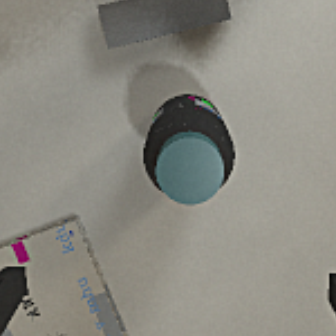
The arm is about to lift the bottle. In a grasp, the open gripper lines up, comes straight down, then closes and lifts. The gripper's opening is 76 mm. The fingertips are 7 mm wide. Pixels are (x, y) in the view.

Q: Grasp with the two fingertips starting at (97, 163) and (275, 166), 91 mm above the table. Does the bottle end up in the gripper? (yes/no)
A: yes
